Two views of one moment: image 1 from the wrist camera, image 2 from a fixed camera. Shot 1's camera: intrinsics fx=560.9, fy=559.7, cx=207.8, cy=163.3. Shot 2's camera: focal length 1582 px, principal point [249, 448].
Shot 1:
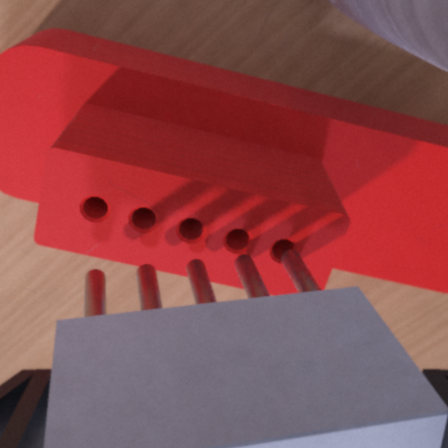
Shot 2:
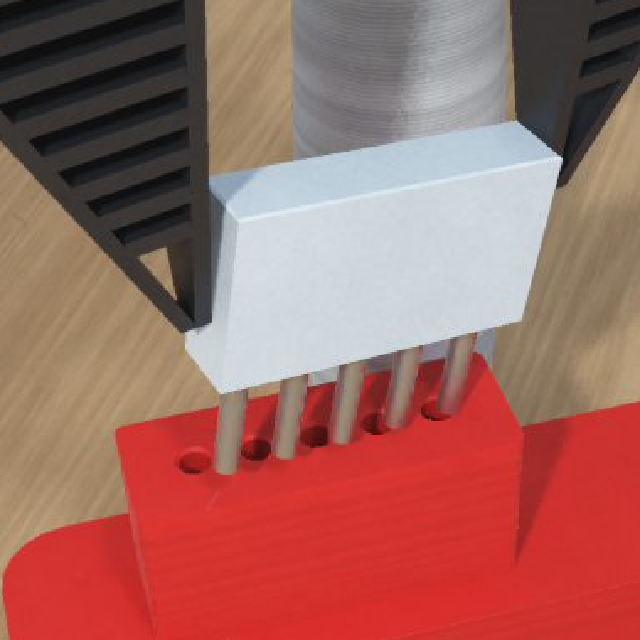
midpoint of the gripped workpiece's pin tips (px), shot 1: [195, 267]
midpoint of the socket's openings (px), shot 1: [191, 230]
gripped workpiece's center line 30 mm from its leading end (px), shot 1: [238, 410]
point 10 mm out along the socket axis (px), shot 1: [189, 263]
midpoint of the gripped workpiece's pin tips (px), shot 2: [340, 435]
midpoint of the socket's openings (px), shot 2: [316, 433]
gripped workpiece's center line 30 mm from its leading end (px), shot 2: [376, 230]
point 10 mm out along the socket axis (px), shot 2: [313, 375]
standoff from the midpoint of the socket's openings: 3.4 mm
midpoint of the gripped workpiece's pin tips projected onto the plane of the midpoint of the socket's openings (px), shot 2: [341, 455]
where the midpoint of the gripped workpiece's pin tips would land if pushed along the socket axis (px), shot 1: [196, 256]
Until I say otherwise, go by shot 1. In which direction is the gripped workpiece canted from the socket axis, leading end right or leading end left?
left
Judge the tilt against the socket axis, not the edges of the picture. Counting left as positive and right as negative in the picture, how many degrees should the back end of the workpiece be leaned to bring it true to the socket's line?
11°
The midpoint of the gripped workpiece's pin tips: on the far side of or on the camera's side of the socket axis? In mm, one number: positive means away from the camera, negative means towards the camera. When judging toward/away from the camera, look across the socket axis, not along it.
4.9
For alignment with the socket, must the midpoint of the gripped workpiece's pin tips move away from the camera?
no
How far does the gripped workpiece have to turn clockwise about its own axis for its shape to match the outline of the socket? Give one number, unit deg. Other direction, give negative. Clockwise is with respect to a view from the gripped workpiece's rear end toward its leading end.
14
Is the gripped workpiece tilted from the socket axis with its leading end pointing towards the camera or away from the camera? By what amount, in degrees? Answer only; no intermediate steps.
0°
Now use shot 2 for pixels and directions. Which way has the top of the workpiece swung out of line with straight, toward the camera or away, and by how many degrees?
Away from the camera, 4°
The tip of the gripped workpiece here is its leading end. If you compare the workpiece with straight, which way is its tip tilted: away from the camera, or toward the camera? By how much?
Toward the camera, 4 degrees
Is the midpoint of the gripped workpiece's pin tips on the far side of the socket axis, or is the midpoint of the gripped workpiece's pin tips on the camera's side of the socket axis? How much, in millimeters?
camera's side, 4.0 mm
